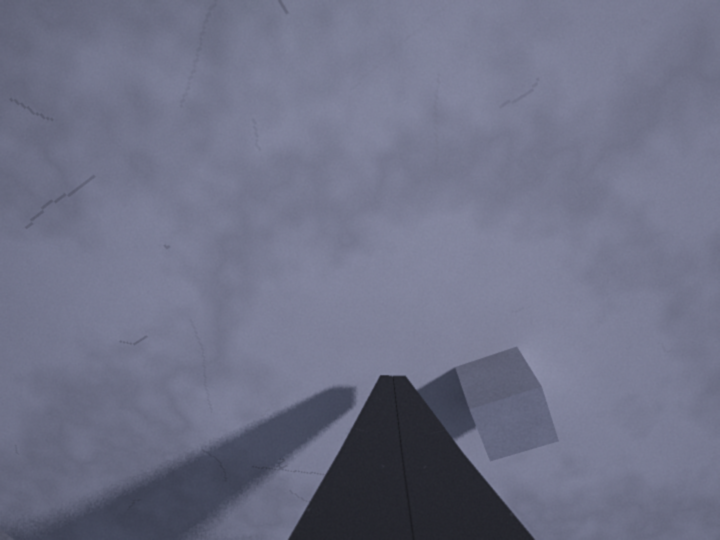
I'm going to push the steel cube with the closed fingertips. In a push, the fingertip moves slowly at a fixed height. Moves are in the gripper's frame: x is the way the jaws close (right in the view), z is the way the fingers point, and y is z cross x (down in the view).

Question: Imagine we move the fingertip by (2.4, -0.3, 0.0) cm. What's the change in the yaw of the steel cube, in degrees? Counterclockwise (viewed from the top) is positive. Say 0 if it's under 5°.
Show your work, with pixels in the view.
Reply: The push goes from (392, 384) to (472, 376).
In the view, it goes mostly right.
The center of mass is at (504, 401).
The push's line passes above the center of mass.
Pushing right, above the center of mass, turns it clockwise.
Answer: -23

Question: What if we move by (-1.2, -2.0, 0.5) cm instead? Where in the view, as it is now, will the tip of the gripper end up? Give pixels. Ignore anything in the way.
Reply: (354, 315)
